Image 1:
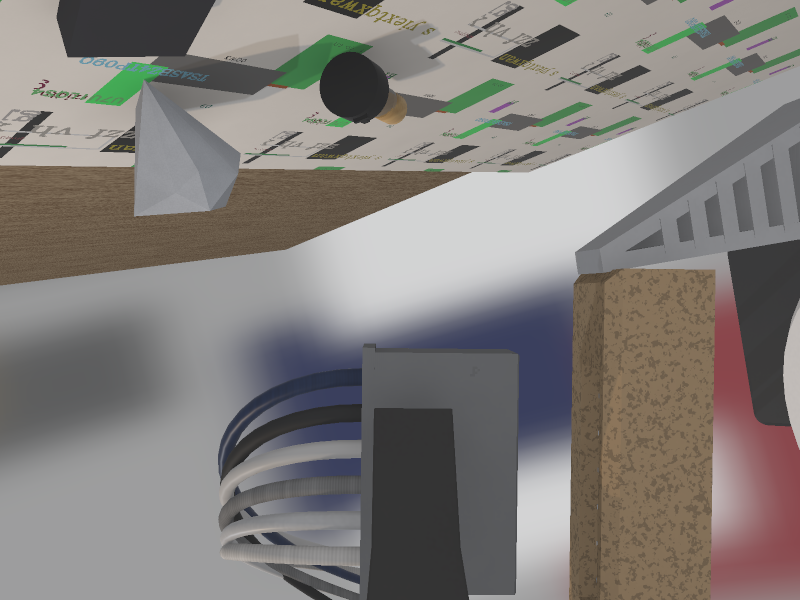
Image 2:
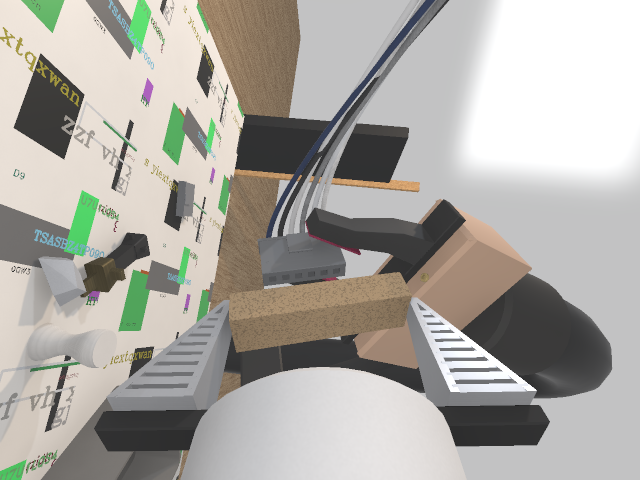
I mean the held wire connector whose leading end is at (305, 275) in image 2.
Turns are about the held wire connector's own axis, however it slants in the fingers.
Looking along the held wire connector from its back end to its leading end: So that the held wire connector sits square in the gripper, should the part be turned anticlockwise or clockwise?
Anticlockwise

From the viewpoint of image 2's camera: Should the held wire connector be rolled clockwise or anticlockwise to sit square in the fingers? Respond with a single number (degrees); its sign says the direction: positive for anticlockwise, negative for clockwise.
-31
